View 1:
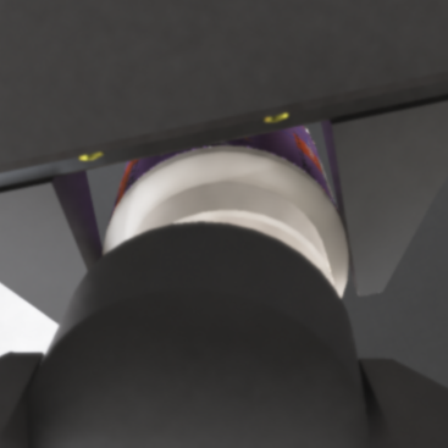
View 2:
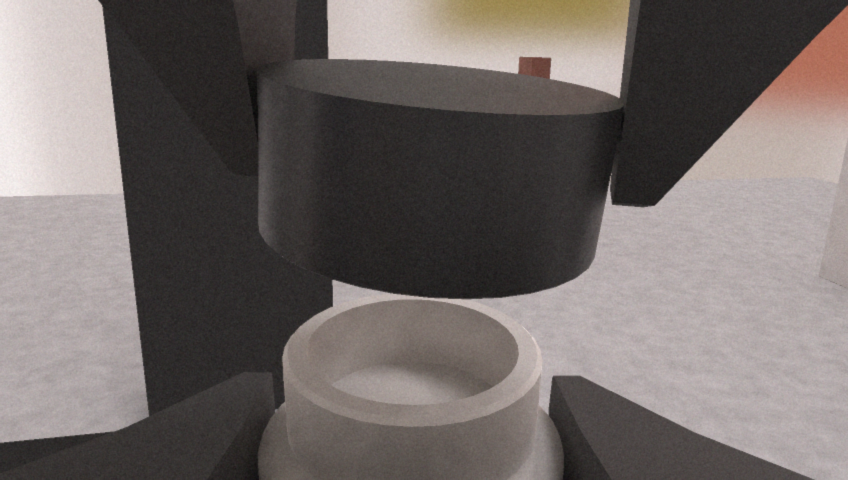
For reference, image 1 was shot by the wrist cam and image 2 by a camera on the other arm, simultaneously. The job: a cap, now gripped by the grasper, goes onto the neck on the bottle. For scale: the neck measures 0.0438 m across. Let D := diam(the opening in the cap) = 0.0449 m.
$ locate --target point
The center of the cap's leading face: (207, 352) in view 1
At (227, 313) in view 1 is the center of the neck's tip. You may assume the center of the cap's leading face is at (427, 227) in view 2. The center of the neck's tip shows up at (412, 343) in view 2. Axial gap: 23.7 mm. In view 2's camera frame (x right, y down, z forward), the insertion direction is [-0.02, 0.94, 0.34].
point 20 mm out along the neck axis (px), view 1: (228, 375)
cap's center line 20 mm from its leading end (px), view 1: (196, 435)
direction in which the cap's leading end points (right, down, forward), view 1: [0.05, -0.35, 0.94]
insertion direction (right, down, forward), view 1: [-0.02, -0.35, 0.94]
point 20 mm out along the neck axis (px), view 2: (414, 233)
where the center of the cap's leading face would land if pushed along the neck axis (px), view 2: (424, 368)
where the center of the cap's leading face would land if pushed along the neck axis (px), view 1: (208, 281)

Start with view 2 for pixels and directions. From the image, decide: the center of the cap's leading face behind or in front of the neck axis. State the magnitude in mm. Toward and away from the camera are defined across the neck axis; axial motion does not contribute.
in front, 7.9 mm

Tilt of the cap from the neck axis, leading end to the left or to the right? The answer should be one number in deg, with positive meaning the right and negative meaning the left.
-4.0

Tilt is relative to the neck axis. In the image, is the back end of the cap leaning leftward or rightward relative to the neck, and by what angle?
Rightward, 4.0°

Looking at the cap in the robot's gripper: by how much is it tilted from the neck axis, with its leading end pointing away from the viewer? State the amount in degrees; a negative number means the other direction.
0.9

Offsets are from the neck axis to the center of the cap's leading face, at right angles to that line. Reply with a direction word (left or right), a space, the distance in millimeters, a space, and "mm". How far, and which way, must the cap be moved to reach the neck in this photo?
left 2.0 mm

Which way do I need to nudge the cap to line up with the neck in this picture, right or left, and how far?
Left, 2.0 mm

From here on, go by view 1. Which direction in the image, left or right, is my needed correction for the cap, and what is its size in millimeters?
Right, 3.5 mm

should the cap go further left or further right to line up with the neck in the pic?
further right
